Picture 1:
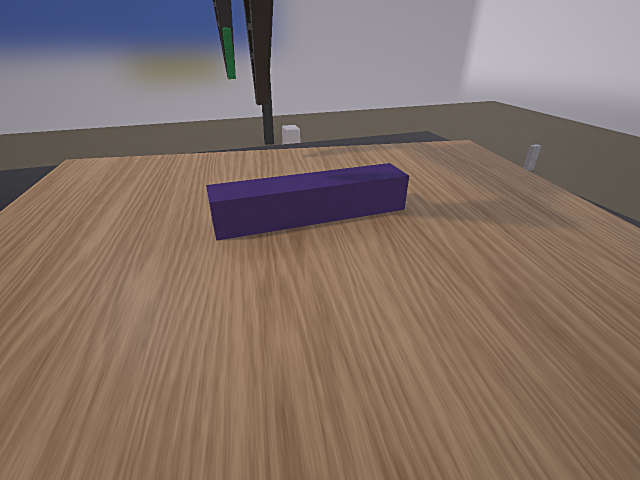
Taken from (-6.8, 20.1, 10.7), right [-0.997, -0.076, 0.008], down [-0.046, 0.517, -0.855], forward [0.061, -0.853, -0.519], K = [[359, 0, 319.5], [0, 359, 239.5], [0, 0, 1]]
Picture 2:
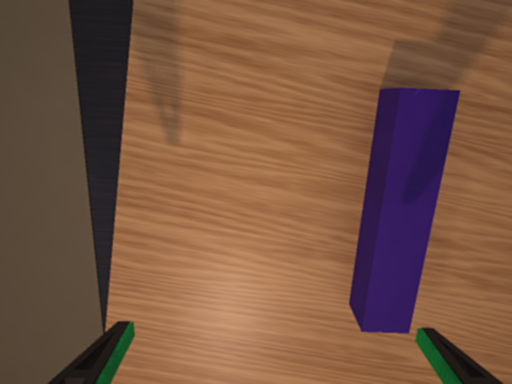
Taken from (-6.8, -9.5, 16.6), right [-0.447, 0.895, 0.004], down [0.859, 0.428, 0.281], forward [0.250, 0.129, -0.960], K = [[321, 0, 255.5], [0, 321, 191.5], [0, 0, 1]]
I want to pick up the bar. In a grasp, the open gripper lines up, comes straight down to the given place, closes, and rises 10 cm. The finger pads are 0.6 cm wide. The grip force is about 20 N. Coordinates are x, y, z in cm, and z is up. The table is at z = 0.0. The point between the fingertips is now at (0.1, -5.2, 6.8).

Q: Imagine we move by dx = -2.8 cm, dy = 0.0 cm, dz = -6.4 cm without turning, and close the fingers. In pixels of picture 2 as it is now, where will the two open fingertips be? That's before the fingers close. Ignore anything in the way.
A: (197, 205) and (388, 210)

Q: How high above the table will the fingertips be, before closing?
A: 0.4 cm

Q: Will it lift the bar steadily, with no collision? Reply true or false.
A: false

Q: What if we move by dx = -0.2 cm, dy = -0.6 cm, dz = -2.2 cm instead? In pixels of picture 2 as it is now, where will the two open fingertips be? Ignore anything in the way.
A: (140, 282) and (381, 288)

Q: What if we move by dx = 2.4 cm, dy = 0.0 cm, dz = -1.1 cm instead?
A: (124, 352) and (370, 357)

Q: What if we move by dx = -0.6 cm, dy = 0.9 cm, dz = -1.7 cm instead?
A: (175, 296) and (423, 302)

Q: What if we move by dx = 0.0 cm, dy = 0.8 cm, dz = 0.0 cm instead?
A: (156, 336) and (435, 342)

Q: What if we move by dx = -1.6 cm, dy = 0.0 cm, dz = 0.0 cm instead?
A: (150, 294) and (441, 300)

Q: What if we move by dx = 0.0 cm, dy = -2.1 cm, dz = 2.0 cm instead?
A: (41, 347) and (387, 354)

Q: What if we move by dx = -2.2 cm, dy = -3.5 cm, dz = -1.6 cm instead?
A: (82, 221) and (351, 228)
